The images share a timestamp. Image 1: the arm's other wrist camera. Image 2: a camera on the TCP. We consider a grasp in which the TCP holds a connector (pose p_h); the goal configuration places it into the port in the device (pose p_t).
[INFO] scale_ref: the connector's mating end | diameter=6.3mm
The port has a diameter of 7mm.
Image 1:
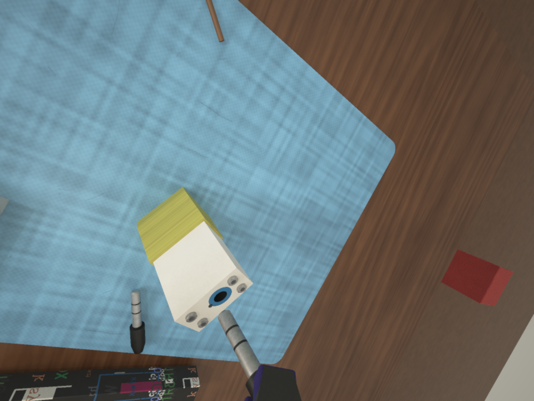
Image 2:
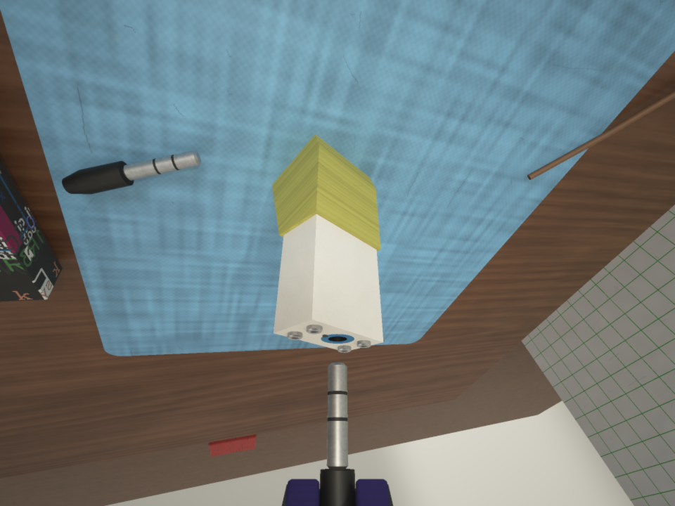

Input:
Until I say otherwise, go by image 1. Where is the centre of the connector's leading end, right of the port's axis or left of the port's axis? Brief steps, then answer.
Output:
Tip at (223, 313), port at (220, 296)
Gap along the axis ≈ 9.3 mm
Pushed straight in, it lands at (215, 298)
Its miss has a component of 5.6 px left
Scale that way ≈ 2.2 px/mm
Offset = 5.6 / 2.2 = 2.5 mm
Answer: left
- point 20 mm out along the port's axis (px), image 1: (239, 330)
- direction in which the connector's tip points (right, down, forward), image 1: [-0.55, -0.48, 0.69]
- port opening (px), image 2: (337, 339)
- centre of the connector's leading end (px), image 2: (337, 363)
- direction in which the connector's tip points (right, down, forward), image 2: [0.00, -0.86, 0.52]
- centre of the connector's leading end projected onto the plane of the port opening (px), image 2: (337, 336)
